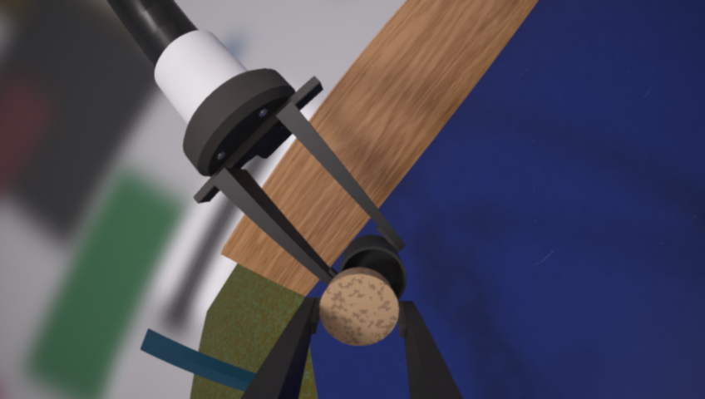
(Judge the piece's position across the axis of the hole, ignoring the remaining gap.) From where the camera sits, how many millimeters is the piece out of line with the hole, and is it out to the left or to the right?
6.6 mm, to the left
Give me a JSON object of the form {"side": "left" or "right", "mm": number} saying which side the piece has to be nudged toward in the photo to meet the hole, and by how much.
{"side": "right", "mm": 6.6}
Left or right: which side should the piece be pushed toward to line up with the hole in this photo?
right
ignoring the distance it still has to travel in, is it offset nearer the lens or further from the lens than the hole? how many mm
further from the lens, 5.0 mm
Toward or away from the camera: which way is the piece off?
Away from the camera
